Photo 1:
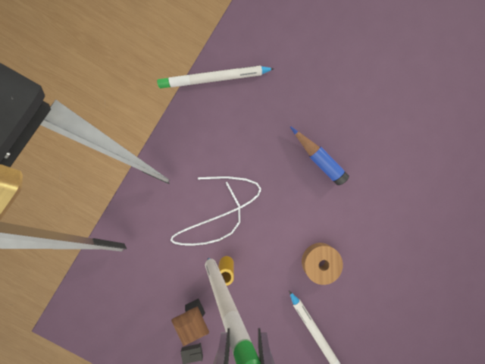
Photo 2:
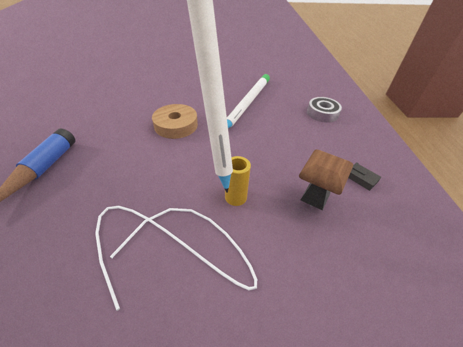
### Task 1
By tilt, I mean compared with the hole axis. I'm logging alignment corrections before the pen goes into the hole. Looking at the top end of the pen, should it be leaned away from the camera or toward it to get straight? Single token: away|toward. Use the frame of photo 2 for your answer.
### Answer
toward
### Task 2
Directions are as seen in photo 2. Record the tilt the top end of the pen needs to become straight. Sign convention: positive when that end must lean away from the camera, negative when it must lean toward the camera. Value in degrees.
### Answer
-12°
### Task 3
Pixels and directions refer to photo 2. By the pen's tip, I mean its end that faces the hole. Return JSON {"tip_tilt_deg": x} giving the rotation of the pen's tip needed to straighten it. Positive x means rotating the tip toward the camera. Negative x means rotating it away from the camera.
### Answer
{"tip_tilt_deg": -12}
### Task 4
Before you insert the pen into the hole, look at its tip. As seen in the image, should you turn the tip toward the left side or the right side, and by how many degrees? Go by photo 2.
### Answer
The left side, 8 degrees
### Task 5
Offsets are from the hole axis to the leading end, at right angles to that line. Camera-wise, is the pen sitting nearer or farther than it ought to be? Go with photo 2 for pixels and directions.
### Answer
nearer
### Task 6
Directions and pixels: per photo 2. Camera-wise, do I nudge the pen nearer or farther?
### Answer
farther
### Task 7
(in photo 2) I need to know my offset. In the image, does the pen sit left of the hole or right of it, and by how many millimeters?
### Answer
Left of it, 7 mm
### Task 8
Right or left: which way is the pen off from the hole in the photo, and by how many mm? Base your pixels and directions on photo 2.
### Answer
Left, 7 mm
